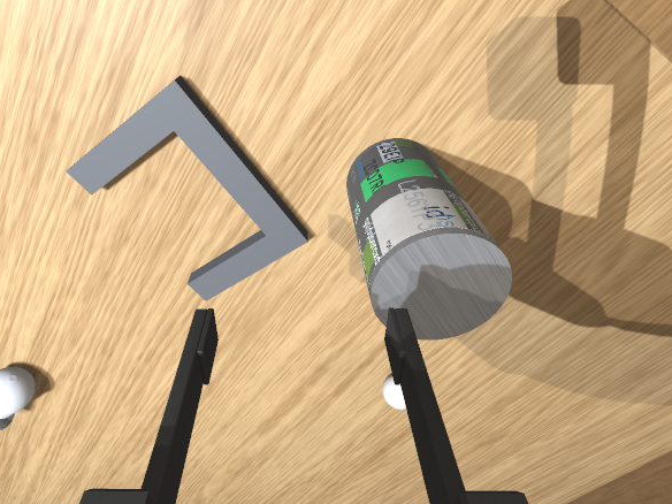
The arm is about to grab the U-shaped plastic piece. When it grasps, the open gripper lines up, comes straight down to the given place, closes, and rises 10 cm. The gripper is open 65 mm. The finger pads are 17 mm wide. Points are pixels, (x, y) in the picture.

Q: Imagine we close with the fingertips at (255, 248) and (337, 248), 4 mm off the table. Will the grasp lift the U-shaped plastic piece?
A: No.
